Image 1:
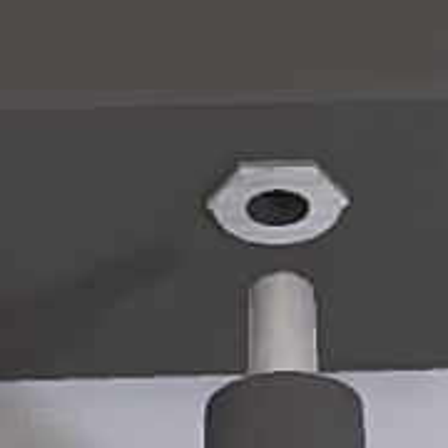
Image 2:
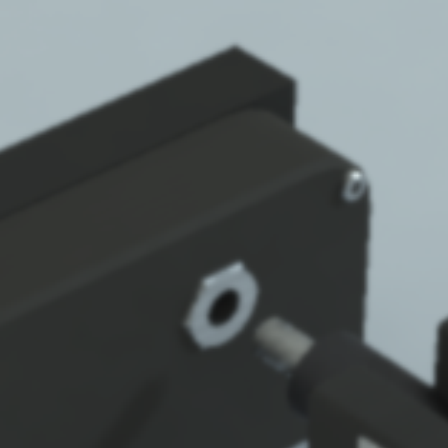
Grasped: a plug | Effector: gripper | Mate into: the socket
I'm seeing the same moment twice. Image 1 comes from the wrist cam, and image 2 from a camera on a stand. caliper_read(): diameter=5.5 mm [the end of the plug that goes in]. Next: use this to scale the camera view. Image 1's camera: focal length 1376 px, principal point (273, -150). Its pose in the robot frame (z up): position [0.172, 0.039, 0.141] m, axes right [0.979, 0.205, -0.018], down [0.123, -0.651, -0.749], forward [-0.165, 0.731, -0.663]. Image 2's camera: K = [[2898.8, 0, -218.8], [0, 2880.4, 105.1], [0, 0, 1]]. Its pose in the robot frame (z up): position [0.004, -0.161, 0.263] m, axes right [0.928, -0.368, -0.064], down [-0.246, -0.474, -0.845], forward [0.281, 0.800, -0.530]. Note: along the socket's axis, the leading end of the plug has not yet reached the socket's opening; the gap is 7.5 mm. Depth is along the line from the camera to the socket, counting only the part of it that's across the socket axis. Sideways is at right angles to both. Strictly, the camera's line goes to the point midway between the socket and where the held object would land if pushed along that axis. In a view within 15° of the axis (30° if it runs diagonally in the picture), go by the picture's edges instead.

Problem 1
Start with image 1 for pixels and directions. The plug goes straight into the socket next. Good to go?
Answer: Yes. It's lined up and straight, so slide it straight in.
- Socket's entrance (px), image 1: (277, 208)
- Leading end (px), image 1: (280, 284)
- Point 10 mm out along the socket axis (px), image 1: (280, 311)
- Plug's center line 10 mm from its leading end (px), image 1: (283, 398)
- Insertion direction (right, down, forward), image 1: [-0.02, -0.66, 0.75]
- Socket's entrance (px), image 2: (223, 307)
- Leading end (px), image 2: (263, 333)
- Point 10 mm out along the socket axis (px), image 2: (276, 343)
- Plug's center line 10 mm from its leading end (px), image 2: (318, 370)
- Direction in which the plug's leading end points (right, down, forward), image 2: [-0.57, -0.41, 0.72]
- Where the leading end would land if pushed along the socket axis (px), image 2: (224, 307)
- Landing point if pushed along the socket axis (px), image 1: (278, 207)

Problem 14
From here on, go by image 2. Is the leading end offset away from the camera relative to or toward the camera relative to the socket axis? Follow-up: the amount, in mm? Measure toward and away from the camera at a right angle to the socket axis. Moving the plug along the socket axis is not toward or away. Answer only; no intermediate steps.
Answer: Away, 0.1 mm
